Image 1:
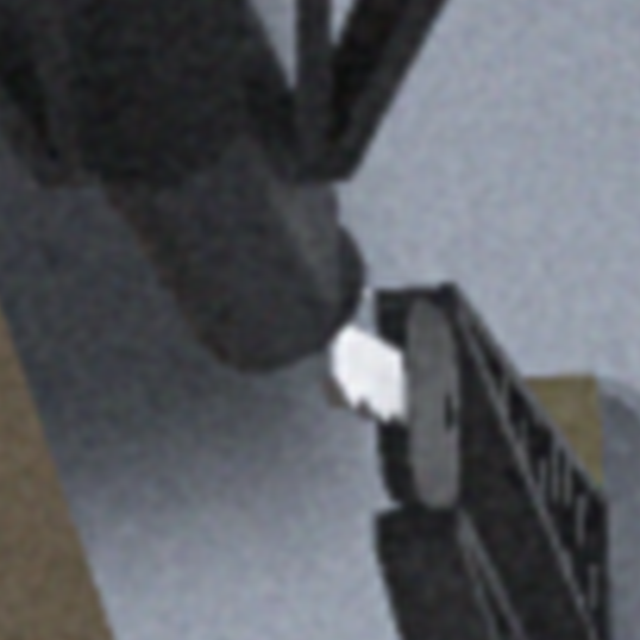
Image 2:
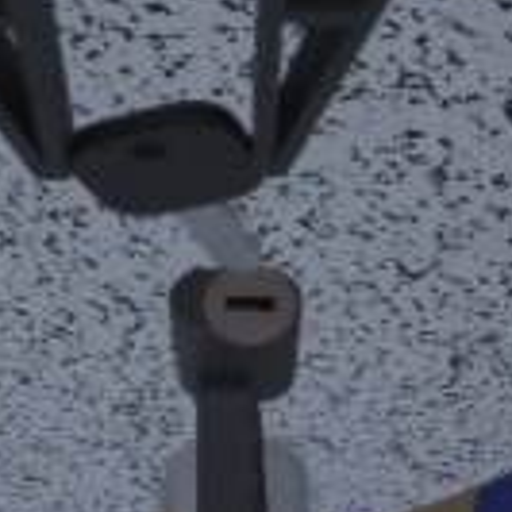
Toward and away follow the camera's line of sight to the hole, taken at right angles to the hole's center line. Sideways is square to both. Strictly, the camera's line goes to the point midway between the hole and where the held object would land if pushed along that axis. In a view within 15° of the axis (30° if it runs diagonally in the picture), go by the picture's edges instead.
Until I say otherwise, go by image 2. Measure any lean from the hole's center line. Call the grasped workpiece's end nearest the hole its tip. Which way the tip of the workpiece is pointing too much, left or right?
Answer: It points too much to the right.

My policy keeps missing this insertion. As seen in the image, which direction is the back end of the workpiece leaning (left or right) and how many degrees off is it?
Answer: Left, 18 degrees

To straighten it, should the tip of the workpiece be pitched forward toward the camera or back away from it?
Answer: The tip should be pitched forward toward the camera.
